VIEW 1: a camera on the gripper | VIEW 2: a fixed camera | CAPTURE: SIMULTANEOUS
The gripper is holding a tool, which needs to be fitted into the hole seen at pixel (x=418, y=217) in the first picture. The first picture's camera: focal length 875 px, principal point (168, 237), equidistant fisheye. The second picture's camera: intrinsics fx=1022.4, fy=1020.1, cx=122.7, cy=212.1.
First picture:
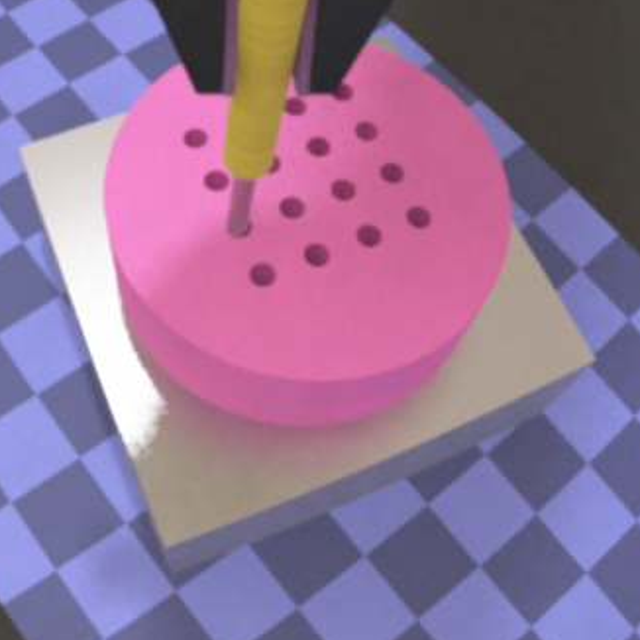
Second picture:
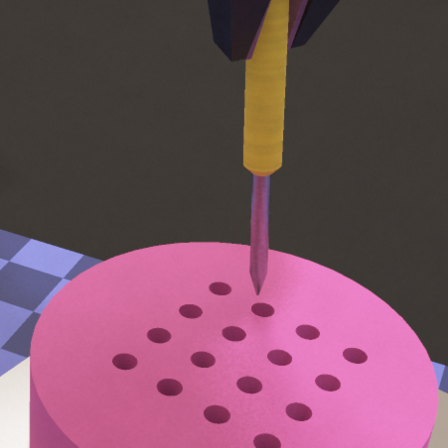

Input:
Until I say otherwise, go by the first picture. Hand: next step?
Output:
Tilt the tool's tail end 3.5 deg left and 5.9 deg away from the camera, pivoting on its tip. Move the tool 36.0 mm right and 16.6 mm away from the camera. Then guide it straight in.
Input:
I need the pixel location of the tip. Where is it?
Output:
(234, 238)
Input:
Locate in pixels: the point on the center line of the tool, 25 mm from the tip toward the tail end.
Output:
(244, 182)
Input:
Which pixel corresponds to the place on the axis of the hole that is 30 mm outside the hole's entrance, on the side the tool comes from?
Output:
(451, 131)
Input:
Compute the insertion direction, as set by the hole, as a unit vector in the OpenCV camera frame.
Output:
[0.03, 0.50, 0.86]
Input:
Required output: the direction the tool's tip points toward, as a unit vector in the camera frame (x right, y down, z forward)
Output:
[0.00, 0.40, 0.92]
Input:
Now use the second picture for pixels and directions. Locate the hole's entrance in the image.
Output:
(124, 361)
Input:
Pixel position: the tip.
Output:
(257, 294)
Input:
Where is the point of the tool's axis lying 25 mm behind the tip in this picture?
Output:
(261, 200)
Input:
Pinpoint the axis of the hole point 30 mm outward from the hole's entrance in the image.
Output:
(133, 246)
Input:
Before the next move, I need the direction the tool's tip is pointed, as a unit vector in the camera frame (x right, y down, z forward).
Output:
[0.03, 0.89, 0.46]
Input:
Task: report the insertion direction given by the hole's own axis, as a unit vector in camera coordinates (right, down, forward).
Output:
[-0.05, 0.85, 0.53]
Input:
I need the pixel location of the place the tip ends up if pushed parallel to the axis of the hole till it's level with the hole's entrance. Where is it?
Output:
(256, 299)
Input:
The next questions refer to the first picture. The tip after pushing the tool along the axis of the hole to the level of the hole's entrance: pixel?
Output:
(234, 242)
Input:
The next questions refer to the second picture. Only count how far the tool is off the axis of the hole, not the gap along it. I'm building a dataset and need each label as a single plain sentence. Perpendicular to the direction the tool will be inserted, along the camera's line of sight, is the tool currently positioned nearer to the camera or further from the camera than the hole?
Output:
It is positioned further from the camera.
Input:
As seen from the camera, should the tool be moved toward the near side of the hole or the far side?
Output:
near
